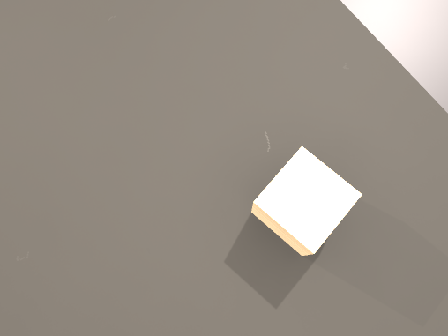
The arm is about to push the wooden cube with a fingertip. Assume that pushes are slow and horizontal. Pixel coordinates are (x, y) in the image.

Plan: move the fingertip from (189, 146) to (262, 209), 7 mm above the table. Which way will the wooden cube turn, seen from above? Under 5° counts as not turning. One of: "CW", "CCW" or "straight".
CCW
